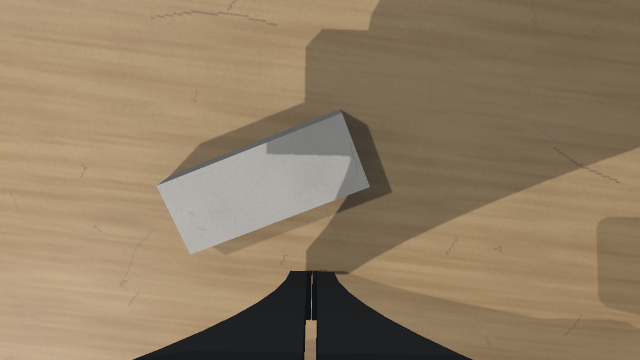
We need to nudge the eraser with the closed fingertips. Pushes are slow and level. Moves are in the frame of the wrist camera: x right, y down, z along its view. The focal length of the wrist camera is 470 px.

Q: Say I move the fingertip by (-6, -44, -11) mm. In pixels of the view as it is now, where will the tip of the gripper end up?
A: (290, 129)

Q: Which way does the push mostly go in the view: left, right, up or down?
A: up

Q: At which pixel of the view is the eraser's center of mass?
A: (265, 181)

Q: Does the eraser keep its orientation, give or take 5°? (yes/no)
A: no

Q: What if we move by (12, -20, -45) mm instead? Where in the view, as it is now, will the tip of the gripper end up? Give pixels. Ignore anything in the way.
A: (367, 229)
